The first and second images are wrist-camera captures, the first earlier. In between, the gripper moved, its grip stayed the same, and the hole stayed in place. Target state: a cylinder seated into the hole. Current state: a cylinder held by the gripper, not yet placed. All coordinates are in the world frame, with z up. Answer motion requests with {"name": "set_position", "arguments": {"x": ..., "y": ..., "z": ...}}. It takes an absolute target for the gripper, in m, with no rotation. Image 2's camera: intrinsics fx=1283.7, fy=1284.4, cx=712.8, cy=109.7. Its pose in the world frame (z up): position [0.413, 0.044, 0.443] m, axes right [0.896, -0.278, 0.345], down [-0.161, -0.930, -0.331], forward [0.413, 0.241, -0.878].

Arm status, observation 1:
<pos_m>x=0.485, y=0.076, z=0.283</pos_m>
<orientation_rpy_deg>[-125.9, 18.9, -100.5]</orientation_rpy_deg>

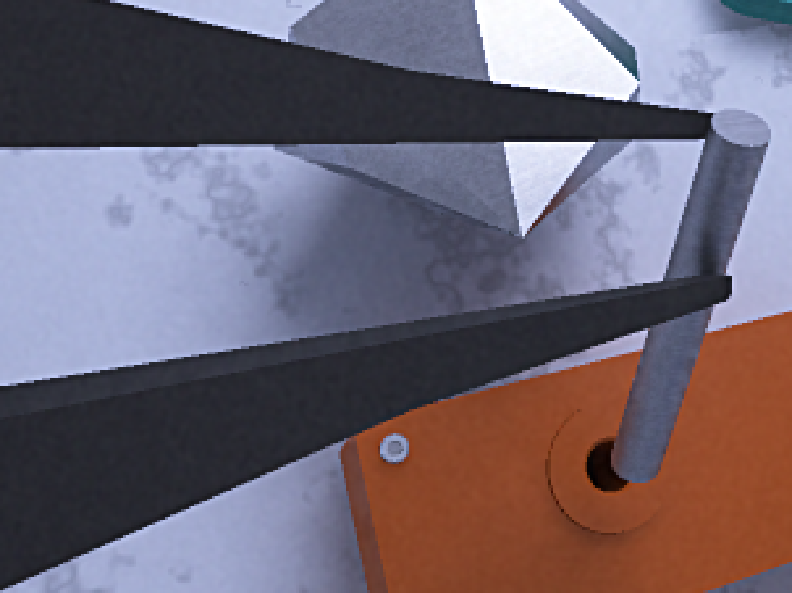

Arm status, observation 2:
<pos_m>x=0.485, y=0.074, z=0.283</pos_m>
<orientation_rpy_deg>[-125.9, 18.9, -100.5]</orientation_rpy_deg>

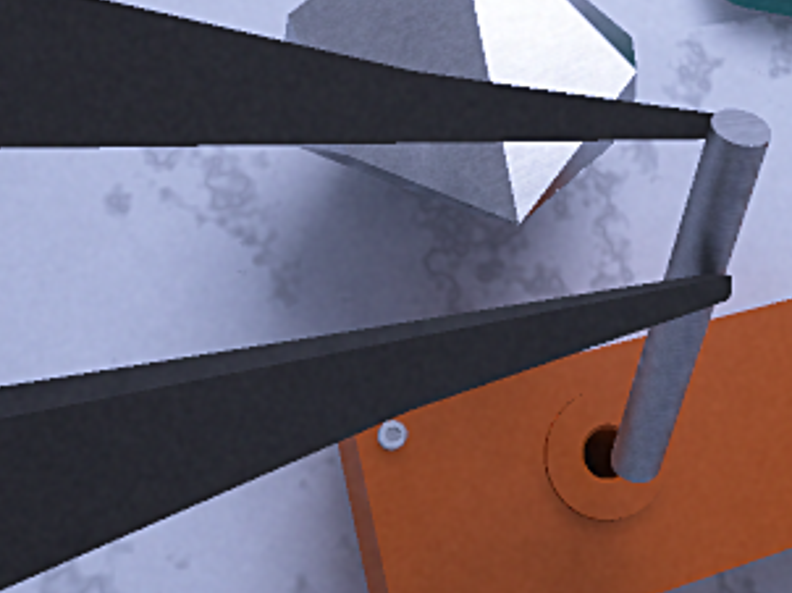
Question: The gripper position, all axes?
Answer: x=0.485, y=0.074, z=0.283
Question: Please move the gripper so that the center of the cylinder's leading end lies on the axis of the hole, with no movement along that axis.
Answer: {"name": "set_position", "arguments": {"x": 0.485, "y": 0.077, "z": 0.283}}
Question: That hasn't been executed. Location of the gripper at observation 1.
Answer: x=0.485, y=0.076, z=0.283
